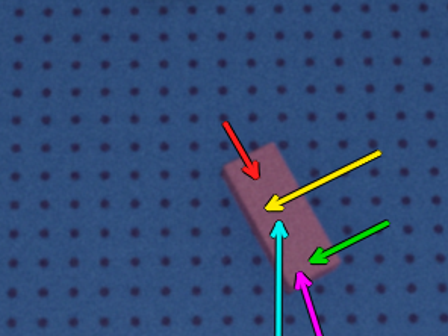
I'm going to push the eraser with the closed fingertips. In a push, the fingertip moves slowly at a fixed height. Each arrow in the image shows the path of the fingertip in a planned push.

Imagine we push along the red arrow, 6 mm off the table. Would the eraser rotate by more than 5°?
No
